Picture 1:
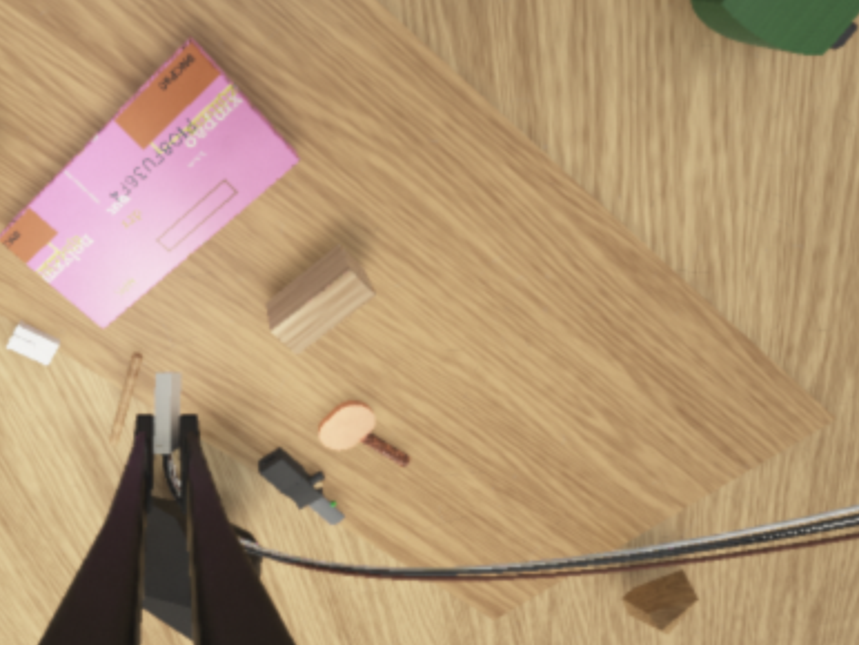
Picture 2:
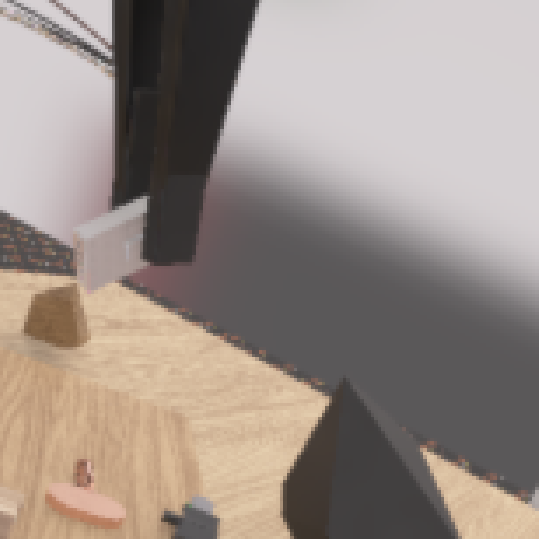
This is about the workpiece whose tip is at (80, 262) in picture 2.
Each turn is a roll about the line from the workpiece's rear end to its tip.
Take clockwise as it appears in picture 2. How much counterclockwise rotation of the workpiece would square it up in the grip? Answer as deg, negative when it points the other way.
13
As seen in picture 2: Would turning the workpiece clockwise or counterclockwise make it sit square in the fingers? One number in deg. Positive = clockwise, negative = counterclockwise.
-13
